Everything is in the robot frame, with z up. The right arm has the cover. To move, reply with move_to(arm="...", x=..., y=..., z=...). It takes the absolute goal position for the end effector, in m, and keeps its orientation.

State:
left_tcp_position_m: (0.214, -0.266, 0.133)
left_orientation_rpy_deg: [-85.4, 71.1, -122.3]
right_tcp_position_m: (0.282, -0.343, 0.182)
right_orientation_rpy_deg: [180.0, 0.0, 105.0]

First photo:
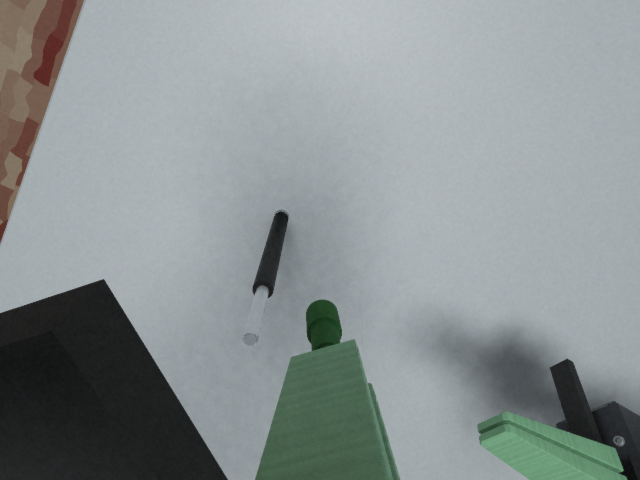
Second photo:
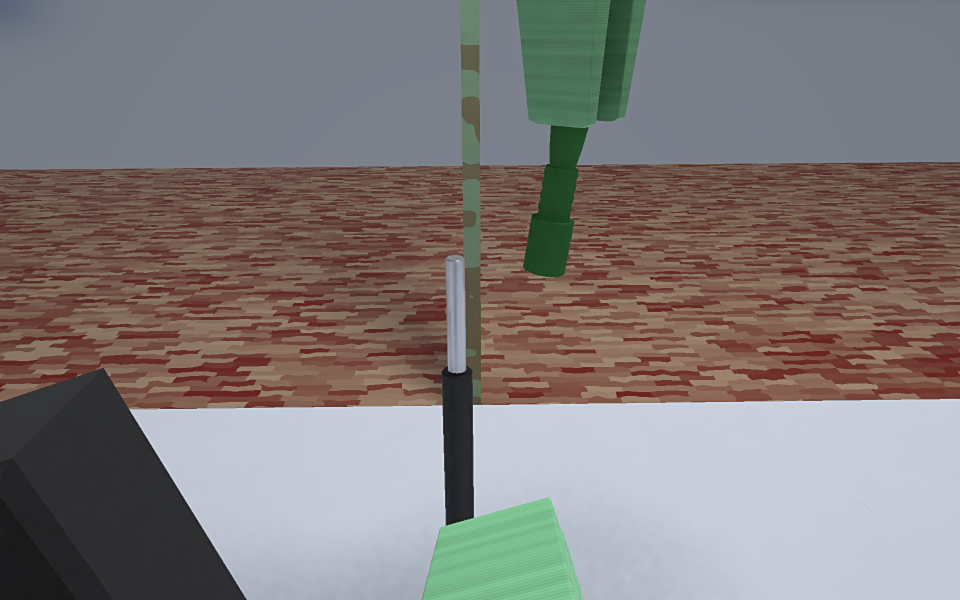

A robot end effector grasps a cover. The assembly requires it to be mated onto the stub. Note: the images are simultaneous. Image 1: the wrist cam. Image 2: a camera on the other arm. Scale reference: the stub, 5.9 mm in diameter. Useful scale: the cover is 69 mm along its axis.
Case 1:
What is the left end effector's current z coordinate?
0.133 m
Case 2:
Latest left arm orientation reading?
[-85.4, 71.1, -122.3]
